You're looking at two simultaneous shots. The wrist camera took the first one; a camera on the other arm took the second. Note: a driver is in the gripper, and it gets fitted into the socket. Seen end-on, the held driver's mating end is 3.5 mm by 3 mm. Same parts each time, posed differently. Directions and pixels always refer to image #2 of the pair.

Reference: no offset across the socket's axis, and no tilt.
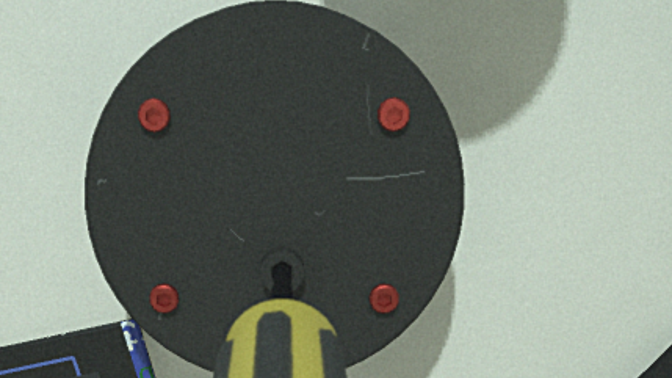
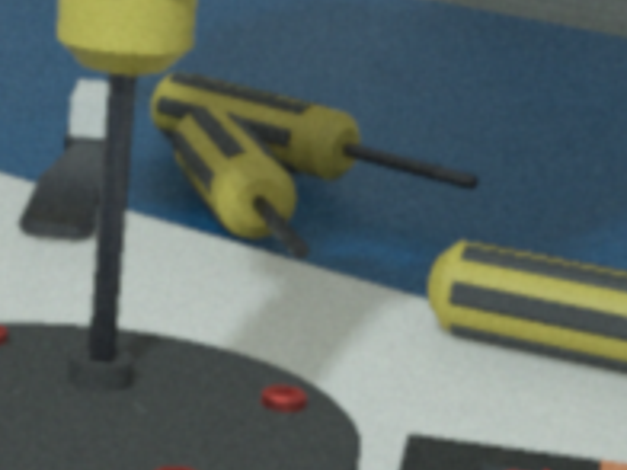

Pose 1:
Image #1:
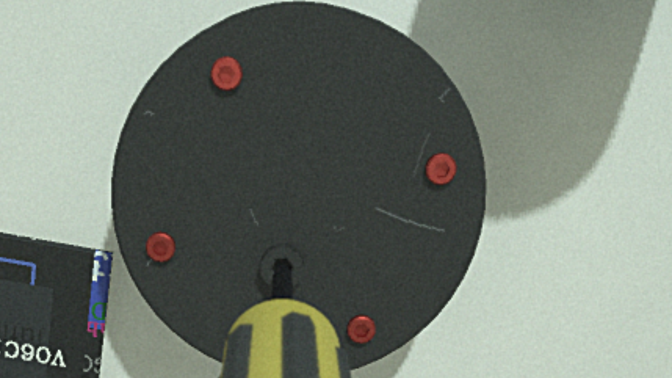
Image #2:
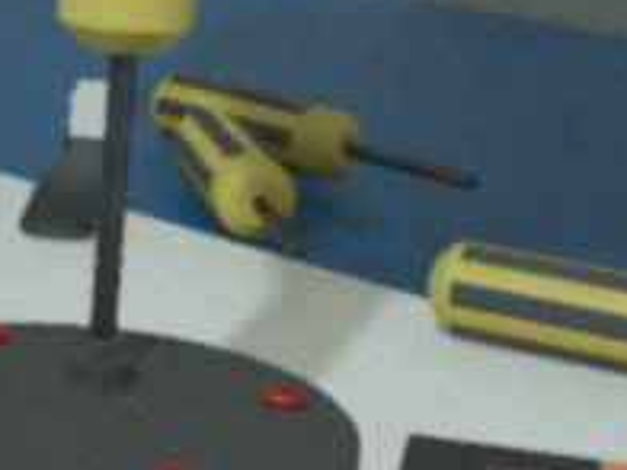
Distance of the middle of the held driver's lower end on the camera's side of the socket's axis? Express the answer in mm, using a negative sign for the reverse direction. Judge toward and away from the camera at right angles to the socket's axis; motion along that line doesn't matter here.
0
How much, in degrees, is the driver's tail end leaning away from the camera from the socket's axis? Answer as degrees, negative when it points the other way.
0
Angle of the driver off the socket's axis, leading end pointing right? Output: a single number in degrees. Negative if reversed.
0
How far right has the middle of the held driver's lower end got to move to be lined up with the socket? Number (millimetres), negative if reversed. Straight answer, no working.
0
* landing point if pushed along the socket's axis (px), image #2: (101, 356)

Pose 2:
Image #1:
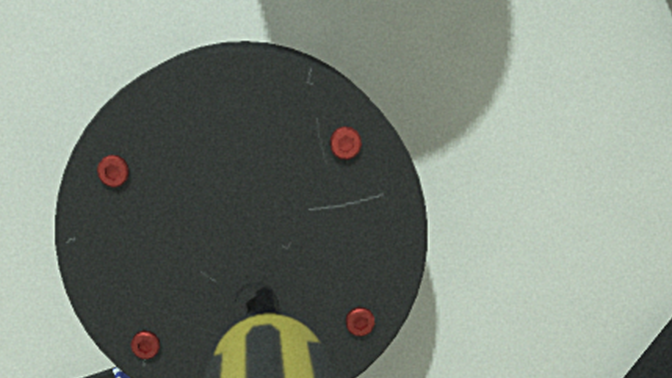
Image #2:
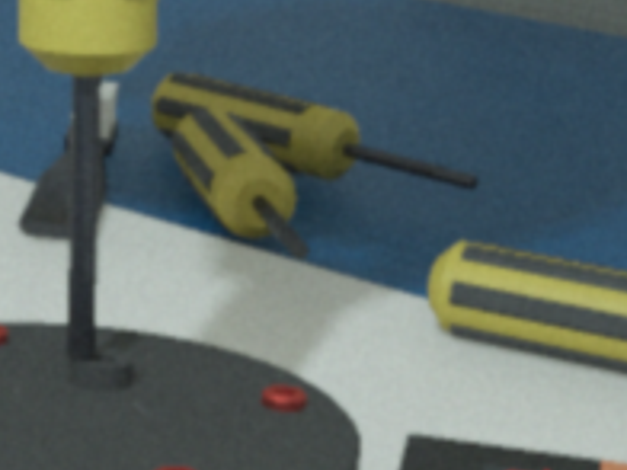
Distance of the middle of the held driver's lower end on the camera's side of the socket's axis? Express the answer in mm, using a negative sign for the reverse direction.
1
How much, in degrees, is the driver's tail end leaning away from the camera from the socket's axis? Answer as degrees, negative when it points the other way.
-1
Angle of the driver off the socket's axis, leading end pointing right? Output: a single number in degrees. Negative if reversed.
3
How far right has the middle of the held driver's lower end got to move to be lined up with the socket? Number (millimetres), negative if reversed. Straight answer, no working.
3
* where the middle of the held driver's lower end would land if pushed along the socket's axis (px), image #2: (80, 358)

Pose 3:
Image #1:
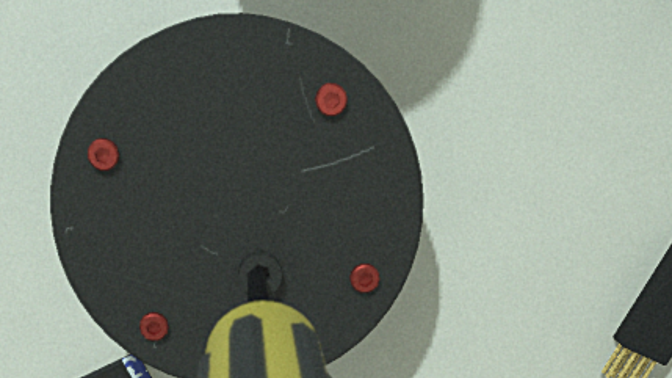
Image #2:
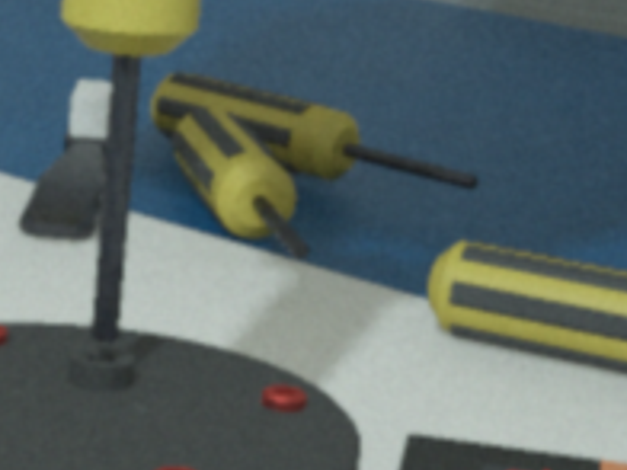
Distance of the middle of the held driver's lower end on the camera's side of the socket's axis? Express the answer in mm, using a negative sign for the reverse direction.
1
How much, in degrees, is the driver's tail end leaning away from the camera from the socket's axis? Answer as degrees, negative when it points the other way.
0
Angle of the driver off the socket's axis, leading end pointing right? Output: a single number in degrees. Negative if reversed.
0
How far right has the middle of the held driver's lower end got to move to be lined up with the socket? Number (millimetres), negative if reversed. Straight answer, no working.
0
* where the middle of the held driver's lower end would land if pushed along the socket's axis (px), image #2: (103, 359)
